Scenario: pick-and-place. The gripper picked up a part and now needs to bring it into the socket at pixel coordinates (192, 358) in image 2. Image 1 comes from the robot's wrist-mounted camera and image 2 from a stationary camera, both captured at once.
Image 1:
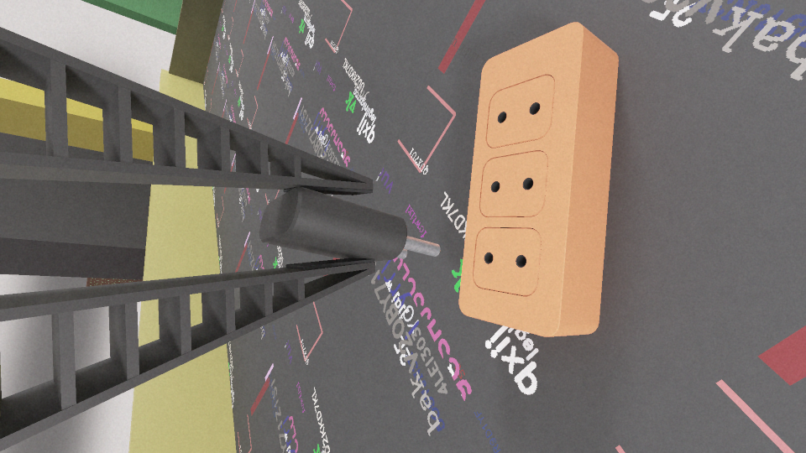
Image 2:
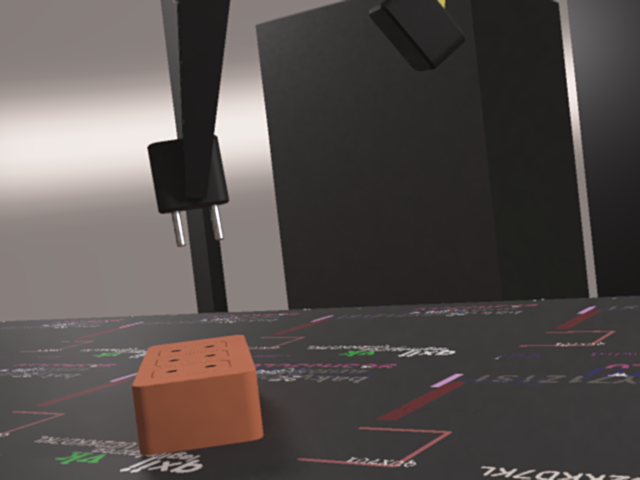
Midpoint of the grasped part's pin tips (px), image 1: (420, 252)
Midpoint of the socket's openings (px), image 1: (511, 185)
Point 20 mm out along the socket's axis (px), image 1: (482, 176)
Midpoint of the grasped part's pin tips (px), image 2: (200, 243)
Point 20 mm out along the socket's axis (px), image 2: (187, 320)
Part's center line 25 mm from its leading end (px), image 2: (191, 193)
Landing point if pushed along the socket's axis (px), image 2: (215, 365)
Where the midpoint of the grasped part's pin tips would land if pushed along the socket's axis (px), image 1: (525, 264)
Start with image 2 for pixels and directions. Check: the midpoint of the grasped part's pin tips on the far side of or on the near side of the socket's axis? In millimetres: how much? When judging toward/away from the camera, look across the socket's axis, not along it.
37 mm to the near side
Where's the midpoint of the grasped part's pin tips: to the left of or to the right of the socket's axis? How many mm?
11 mm right
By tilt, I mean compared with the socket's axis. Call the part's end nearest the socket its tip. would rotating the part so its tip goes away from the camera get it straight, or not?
yes
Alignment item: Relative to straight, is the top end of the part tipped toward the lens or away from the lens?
The top end is tipped 6° away from the lens.
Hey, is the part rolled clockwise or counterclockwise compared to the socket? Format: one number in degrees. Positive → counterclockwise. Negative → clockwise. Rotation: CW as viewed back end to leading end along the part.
+6
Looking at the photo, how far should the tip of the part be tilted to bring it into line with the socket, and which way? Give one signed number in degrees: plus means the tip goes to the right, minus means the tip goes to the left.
-3°
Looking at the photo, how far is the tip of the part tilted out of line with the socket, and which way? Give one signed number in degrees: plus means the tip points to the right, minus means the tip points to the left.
3°
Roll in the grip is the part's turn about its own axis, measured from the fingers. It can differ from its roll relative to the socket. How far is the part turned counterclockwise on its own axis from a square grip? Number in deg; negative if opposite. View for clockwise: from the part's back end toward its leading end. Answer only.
+6
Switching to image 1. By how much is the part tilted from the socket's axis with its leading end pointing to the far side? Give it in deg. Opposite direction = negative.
-4
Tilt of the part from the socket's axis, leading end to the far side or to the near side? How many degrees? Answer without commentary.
4° to the near side
